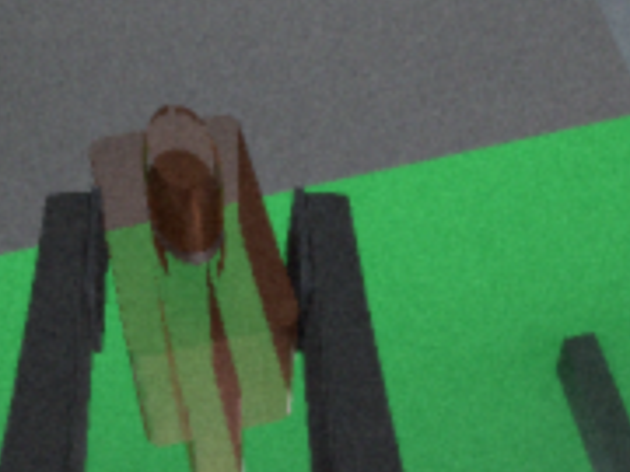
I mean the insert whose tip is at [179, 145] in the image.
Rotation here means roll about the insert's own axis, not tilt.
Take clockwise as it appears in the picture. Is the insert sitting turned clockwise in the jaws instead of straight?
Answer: no
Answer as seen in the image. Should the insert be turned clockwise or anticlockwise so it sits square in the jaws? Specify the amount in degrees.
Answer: clockwise, 12 degrees
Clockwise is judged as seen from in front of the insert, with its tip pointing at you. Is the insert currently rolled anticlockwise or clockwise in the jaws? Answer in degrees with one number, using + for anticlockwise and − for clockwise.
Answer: 12
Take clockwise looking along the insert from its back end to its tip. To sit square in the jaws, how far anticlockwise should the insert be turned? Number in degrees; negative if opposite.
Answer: 12
